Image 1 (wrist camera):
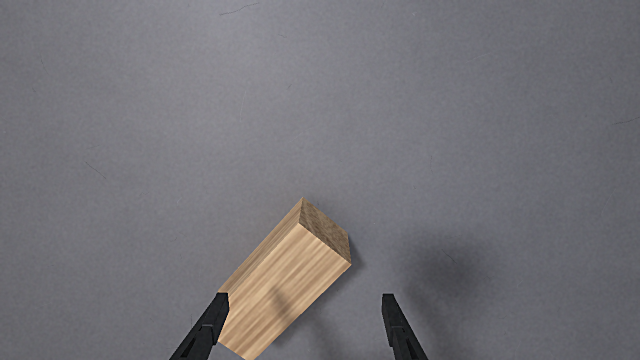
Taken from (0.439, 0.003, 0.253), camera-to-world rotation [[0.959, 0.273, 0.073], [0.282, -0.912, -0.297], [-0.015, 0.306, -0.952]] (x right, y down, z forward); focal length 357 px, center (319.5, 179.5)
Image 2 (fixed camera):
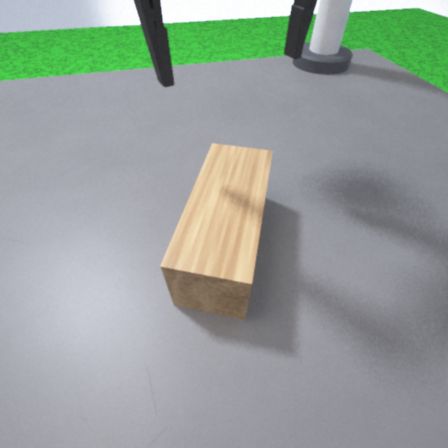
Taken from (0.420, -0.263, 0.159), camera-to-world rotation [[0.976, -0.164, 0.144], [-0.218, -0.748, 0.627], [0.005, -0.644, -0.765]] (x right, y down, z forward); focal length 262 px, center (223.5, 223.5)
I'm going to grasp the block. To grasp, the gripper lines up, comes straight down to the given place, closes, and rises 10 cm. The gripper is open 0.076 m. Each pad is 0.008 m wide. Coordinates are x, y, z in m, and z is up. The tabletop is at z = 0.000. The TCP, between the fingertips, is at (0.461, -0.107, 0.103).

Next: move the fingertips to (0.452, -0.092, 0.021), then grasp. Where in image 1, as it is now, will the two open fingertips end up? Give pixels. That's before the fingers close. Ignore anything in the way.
(251, 208) and (359, 208)

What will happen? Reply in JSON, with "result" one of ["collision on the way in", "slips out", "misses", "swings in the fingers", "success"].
{"result": "slips out"}
